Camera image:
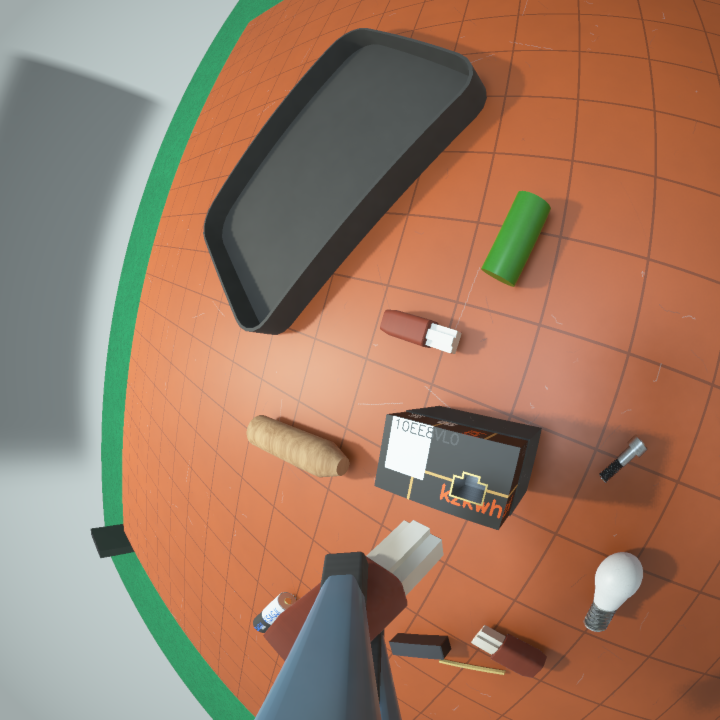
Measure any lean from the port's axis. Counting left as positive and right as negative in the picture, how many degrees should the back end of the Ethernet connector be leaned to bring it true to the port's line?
-14°

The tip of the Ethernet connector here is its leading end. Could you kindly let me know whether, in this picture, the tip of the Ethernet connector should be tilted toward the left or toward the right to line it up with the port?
The tip should be tilted toward the left.

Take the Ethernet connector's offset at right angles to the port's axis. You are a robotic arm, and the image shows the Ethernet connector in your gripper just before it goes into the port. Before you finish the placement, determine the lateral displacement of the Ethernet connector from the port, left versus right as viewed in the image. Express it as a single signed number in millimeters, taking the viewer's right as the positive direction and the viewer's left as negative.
+5 mm

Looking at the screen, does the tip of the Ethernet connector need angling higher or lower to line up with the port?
Lower

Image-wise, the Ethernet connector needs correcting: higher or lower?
Lower
